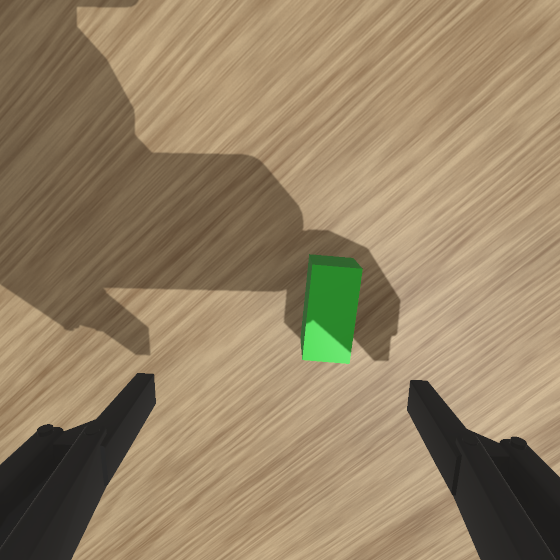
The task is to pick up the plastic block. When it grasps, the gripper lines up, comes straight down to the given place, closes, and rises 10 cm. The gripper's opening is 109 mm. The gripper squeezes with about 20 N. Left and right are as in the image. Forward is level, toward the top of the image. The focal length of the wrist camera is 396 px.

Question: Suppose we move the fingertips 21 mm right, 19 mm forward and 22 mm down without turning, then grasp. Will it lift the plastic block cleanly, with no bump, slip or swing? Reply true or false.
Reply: true

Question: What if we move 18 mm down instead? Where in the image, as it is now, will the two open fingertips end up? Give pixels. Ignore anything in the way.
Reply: (167, 369) and (396, 375)

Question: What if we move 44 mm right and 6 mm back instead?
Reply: (257, 403) and (510, 409)
